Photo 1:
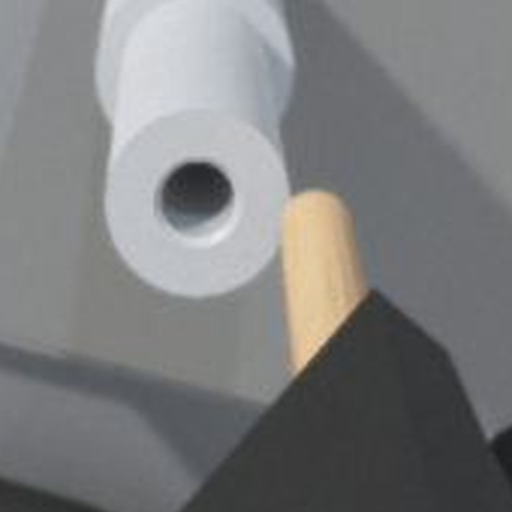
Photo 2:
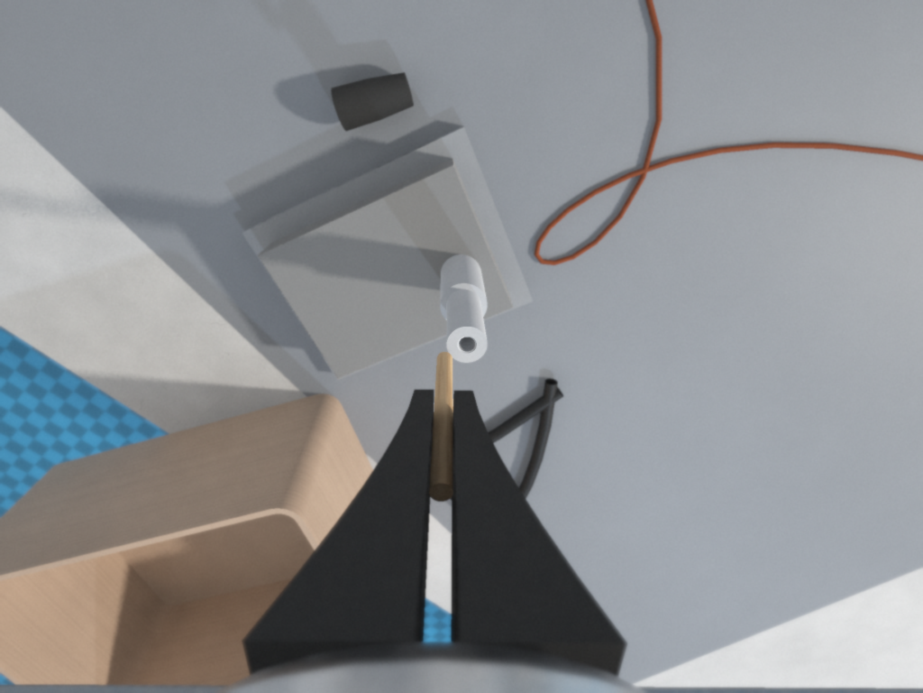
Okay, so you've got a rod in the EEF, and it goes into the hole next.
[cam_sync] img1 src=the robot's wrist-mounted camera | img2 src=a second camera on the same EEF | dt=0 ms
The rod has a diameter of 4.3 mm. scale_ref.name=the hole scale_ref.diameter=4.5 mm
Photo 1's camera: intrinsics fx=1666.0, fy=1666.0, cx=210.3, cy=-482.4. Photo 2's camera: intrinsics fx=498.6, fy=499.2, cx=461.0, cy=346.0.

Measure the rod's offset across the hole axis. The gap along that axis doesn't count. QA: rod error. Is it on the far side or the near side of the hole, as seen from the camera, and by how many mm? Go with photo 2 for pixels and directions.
Far side, 3 mm

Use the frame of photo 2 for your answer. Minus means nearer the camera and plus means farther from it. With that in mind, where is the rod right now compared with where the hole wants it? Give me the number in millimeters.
+3 mm

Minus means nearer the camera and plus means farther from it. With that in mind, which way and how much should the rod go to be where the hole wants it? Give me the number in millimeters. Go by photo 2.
-3 mm

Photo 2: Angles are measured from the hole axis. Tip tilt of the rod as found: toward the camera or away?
As found, the tip is tilted 2.3° away from the camera.

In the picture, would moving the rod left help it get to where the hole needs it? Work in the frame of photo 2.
No

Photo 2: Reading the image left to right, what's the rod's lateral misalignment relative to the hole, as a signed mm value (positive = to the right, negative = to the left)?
-6 mm

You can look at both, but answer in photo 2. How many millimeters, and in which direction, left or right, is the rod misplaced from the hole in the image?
6 mm, left
